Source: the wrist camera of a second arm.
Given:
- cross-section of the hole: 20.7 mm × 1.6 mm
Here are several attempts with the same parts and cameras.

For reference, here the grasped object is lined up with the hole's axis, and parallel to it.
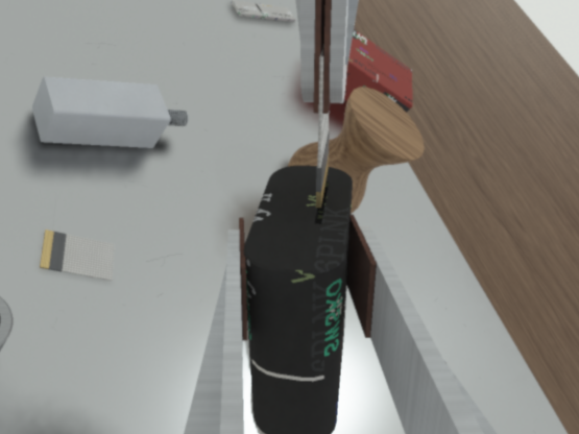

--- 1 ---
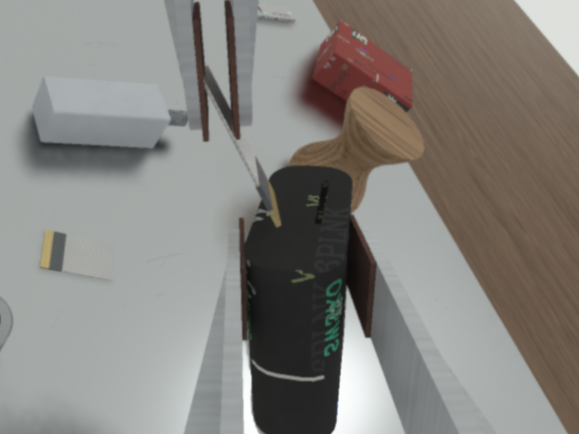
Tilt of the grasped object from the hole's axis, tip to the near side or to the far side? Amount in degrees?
4.9° to the near side
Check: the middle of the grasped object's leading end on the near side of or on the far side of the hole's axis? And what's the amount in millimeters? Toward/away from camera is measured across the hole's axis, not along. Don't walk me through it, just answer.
10.6 mm to the near side
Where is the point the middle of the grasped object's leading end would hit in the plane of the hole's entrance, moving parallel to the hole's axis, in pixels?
(275, 223)
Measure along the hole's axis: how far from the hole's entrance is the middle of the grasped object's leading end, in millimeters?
4.2 mm

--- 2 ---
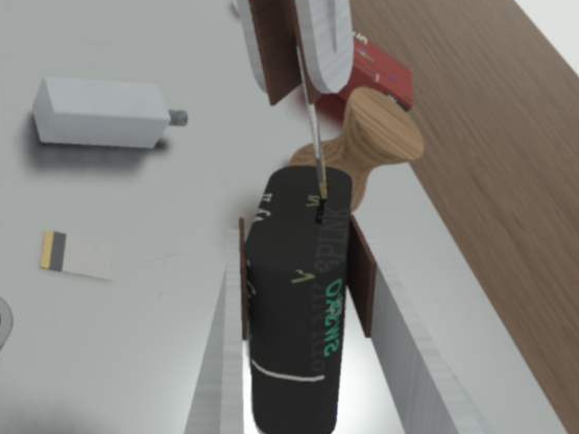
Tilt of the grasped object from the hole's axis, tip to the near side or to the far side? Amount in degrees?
0.8° to the near side
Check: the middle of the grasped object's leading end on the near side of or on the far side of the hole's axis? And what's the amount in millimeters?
0.1 mm to the near side
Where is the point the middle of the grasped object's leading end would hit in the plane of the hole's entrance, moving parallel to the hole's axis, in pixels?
(322, 201)
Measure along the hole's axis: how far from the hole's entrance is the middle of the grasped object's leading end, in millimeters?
6.3 mm

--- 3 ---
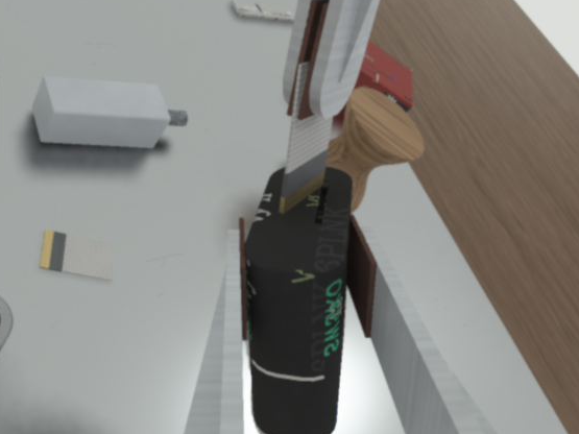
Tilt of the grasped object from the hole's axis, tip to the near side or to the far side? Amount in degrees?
3.0° to the near side
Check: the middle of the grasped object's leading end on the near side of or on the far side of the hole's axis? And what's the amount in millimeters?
0.9 mm to the near side
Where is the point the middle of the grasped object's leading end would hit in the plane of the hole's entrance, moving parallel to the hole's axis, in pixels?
(301, 202)
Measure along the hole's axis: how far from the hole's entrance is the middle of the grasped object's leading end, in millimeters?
1.2 mm

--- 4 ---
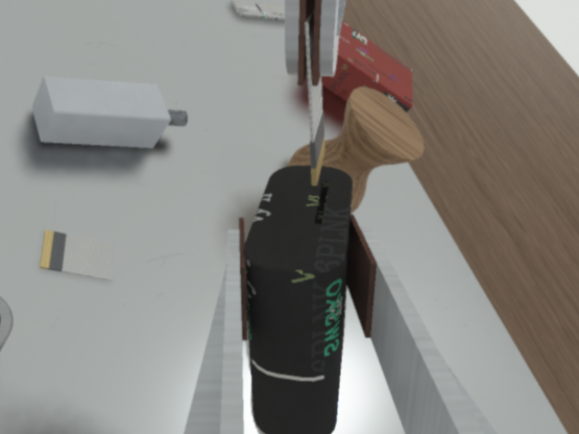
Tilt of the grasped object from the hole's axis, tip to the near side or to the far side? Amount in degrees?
2.7° to the near side
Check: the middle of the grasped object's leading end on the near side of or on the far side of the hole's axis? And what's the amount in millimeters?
2.4 mm to the near side
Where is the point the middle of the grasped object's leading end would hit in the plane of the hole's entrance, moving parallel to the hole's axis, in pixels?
(317, 205)
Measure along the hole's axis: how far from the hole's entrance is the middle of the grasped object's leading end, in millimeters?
10.5 mm

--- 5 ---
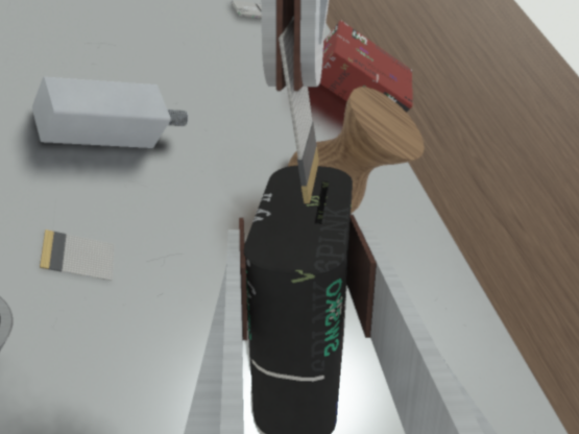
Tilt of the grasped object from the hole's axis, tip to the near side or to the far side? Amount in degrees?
0.8° to the near side
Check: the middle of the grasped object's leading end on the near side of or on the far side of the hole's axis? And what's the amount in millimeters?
8.8 mm to the near side
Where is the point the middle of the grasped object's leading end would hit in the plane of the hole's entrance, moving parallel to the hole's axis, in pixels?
(311, 219)
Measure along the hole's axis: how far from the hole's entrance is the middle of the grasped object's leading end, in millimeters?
10.2 mm

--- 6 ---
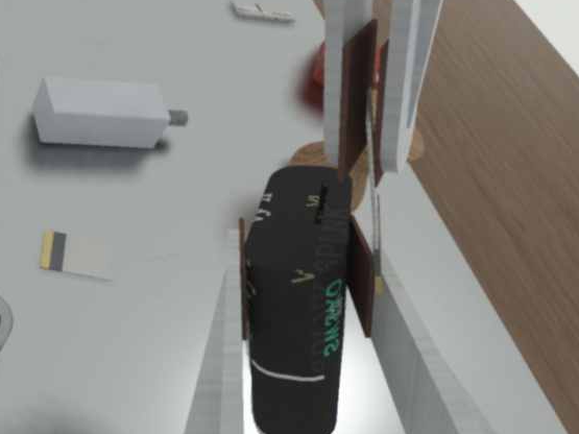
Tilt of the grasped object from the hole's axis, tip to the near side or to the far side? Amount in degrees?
0.0°
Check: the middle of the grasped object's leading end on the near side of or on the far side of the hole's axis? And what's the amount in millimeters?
23.8 mm to the near side
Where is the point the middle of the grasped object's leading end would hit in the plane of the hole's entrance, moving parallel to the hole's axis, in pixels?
(378, 262)
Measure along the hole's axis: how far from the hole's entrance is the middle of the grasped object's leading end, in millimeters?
0.2 mm

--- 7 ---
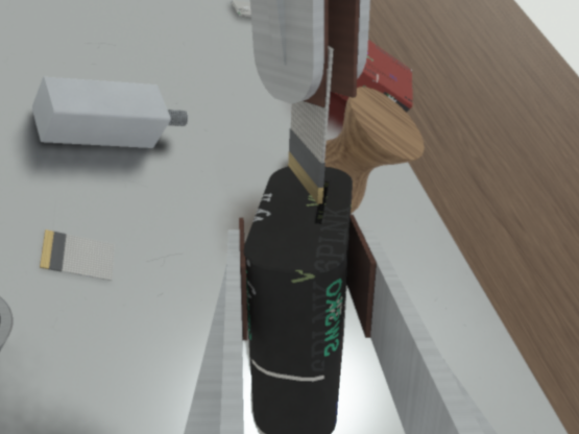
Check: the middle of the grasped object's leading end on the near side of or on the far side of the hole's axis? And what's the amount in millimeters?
1.8 mm to the near side
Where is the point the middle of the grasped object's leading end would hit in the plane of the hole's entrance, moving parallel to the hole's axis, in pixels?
(303, 204)
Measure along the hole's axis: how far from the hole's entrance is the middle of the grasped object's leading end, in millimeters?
5.9 mm
